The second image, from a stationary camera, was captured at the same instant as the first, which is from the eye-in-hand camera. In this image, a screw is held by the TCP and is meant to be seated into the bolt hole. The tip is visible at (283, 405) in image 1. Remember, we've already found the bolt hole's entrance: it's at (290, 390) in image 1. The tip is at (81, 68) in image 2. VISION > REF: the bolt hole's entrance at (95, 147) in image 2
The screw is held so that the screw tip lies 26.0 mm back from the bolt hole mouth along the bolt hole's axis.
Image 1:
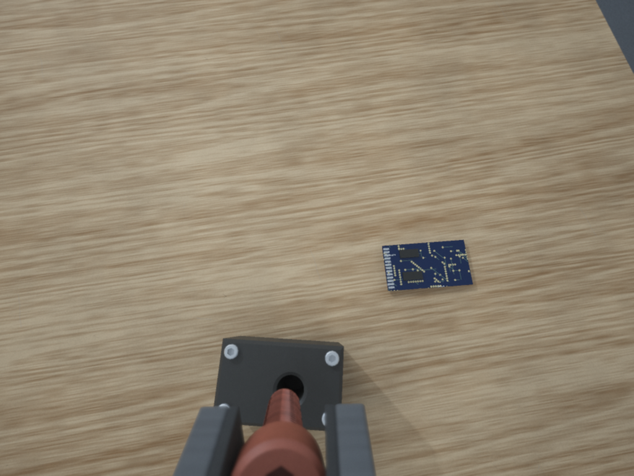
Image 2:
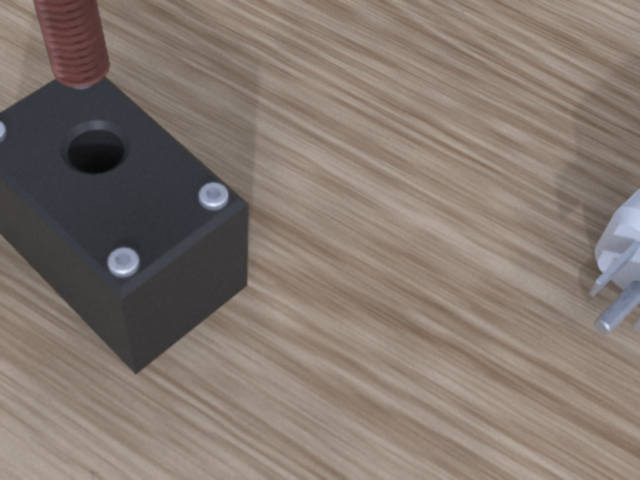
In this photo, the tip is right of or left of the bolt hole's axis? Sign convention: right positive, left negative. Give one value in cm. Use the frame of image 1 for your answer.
-0.02
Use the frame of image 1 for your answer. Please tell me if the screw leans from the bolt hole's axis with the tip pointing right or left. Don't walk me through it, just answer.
Left
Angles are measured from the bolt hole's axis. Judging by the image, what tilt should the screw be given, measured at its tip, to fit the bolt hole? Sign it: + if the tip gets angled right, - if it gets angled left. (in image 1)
5°
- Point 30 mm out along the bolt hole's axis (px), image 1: (283, 407)
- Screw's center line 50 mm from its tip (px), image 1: (280, 463)
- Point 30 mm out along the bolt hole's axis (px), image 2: (77, 55)
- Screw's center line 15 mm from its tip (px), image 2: (67, 11)
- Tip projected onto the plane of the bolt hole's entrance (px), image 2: (96, 146)
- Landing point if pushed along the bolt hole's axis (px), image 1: (289, 391)
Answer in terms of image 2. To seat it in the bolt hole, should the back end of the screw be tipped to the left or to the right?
right
